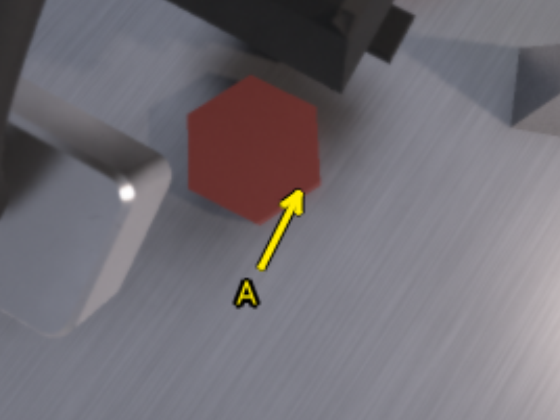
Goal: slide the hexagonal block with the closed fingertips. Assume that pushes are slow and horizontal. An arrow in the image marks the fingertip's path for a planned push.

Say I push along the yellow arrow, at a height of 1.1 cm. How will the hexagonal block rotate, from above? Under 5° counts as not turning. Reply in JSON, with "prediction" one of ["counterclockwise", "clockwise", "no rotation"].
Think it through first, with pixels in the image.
The push goes from [261, 267] to [298, 193].
In the image, it goes mostly up.
The center of mass is at [255, 150].
The push's line passes right of the center of mass.
Pushing up, right of the center of mass, turns it counterclockwise.
Answer: {"prediction": "counterclockwise"}
